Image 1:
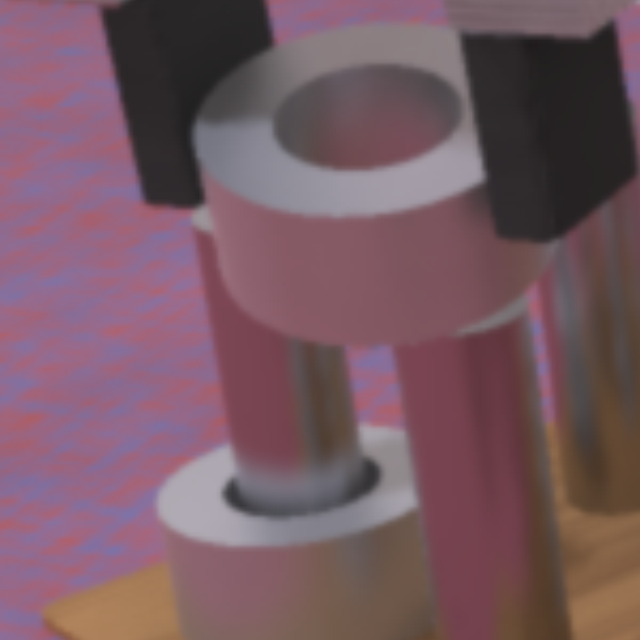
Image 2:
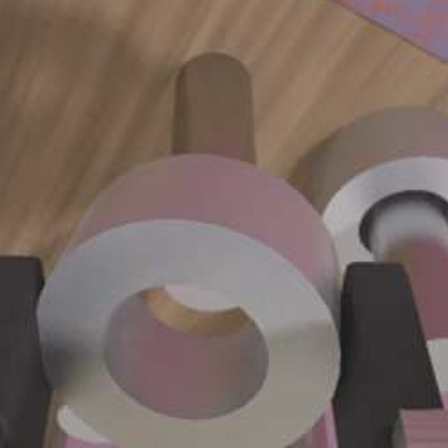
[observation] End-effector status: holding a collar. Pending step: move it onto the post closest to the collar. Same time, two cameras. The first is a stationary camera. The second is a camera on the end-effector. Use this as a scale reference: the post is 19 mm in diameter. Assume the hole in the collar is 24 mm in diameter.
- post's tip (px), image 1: (458, 308)
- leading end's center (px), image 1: (390, 246)
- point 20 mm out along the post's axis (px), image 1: (438, 171)
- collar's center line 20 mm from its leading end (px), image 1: (369, 121)
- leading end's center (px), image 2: (205, 278)
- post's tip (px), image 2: (212, 277)
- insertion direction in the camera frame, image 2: [0.02, -0.74, 0.67]
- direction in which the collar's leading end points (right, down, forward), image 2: [0.15, -0.56, 0.82]
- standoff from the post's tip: 15.3 mm
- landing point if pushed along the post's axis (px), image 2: (206, 215)
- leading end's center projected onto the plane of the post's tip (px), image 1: (406, 353)
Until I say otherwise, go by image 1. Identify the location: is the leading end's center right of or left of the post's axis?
left
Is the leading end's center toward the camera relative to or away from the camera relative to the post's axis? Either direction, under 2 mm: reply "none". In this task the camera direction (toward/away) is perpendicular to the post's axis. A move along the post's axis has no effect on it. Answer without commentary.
toward
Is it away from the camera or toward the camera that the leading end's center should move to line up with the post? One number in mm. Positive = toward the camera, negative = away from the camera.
-13.7
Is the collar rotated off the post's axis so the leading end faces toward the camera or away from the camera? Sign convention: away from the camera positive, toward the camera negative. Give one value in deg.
15
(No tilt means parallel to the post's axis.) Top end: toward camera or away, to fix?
away
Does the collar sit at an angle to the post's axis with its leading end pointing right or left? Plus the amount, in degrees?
right, 1°
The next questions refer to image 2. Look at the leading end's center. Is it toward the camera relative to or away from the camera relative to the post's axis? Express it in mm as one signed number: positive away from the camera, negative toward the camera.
-15.6
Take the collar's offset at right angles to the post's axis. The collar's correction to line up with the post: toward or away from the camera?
Away
